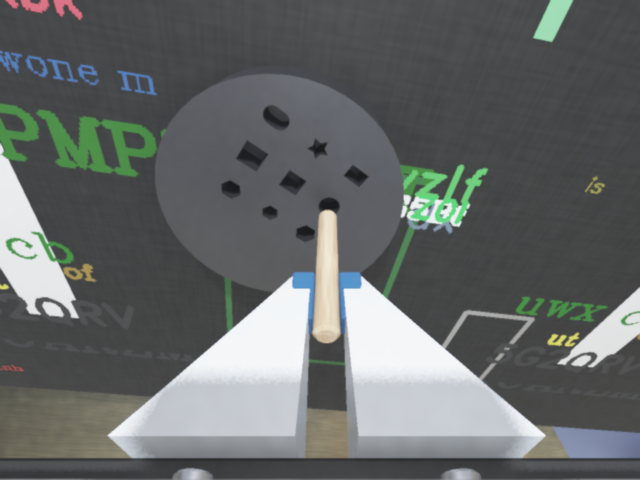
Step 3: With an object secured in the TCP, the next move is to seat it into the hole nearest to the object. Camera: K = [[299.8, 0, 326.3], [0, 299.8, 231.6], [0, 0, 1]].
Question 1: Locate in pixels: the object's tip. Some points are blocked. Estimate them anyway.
(327,216)
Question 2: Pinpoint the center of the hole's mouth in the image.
(329,206)
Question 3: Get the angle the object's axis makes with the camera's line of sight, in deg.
33°
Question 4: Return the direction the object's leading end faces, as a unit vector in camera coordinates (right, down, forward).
[0.01, -0.58, 0.81]
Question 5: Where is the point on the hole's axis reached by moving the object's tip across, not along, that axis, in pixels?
(329,216)
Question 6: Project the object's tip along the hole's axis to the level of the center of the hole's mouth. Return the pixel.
(327,207)
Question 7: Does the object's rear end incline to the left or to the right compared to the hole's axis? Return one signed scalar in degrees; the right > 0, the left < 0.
0
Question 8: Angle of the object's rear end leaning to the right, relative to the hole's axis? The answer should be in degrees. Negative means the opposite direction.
0
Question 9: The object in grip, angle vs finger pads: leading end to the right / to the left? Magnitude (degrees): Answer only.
0°
